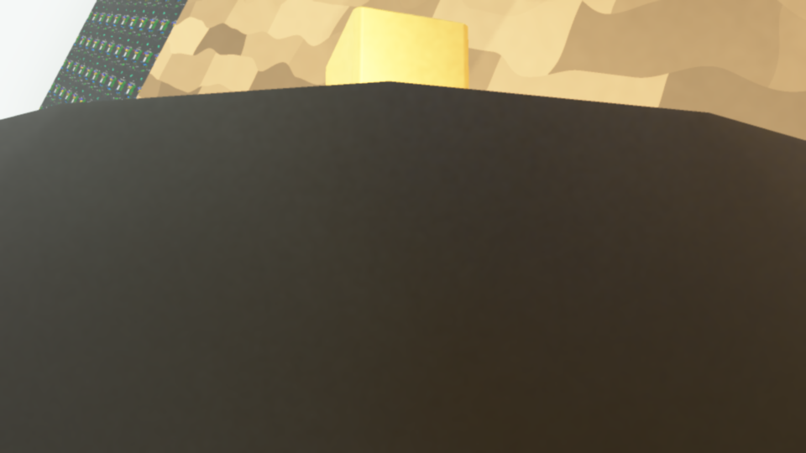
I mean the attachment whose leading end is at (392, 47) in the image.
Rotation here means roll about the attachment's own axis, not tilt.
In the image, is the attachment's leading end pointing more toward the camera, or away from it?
away
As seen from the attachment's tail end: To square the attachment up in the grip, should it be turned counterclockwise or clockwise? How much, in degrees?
counterclockwise, 16°
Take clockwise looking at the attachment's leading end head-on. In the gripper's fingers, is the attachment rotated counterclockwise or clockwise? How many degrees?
counterclockwise, 16°
